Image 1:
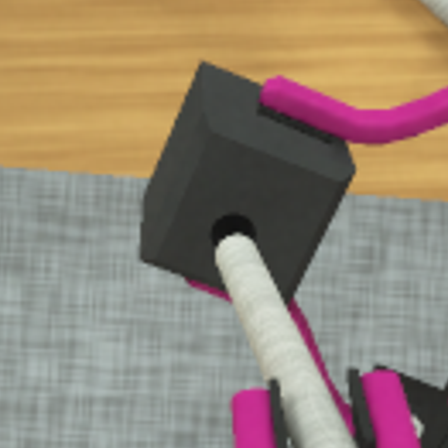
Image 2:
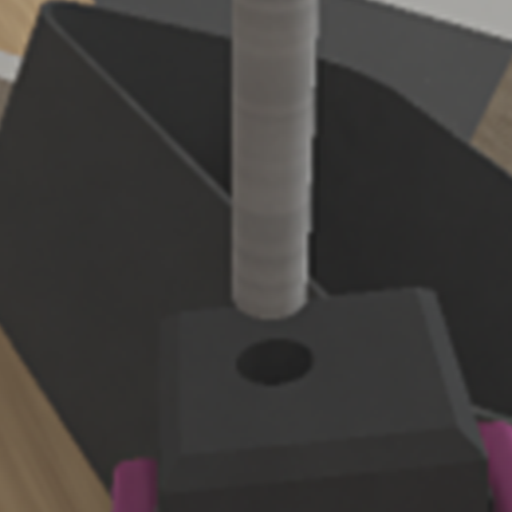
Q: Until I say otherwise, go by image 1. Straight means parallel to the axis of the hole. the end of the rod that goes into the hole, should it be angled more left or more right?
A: right
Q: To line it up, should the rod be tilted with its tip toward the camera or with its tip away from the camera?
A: Tilt it 2° with its tip toward the camera.
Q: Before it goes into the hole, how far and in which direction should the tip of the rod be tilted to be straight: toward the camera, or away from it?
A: 2° toward the camera
